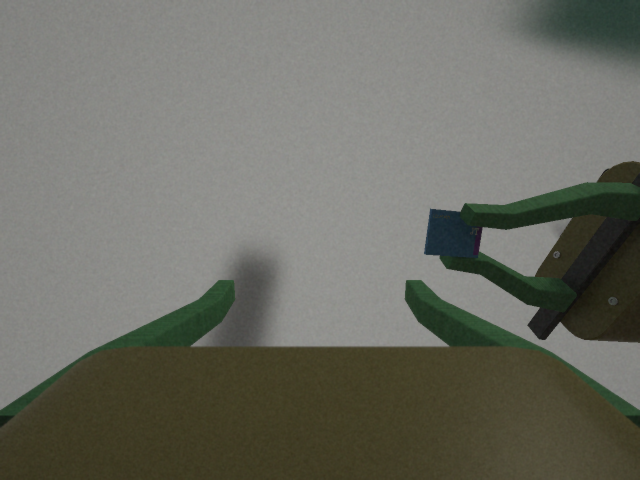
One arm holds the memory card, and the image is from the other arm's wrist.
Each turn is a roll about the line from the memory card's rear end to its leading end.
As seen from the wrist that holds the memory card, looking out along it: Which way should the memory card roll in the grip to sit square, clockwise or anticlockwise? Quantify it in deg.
25.1° anticlockwise
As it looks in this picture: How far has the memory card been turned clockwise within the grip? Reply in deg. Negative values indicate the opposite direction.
-25.1
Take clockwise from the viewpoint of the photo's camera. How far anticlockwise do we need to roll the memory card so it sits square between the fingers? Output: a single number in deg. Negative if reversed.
-25.1
